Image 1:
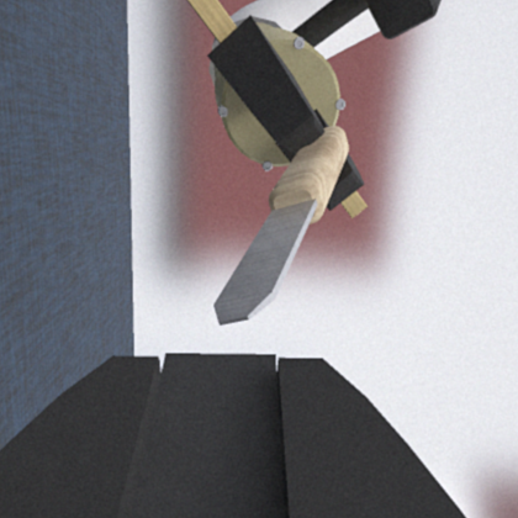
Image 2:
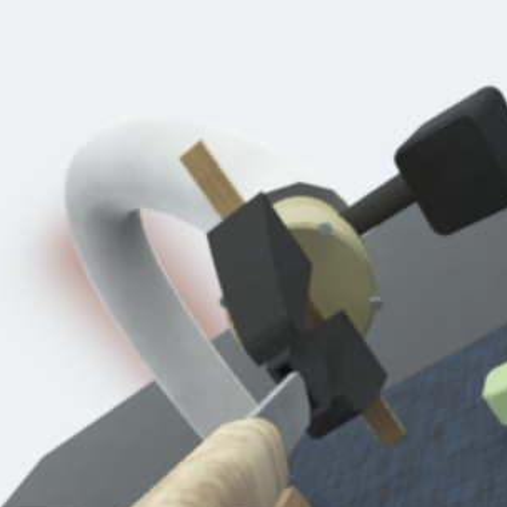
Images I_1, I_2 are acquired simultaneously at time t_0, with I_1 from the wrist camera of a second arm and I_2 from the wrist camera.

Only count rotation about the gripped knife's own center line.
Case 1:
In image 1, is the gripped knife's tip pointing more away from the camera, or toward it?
toward
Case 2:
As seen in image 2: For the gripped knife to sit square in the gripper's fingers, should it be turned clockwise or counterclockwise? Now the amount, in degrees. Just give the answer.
clockwise, 17 deg
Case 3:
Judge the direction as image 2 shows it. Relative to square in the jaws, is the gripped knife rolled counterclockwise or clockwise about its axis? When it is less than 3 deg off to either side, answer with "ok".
counterclockwise
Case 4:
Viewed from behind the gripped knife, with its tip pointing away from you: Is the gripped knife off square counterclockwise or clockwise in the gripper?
counterclockwise
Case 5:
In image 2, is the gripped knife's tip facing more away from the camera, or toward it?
away
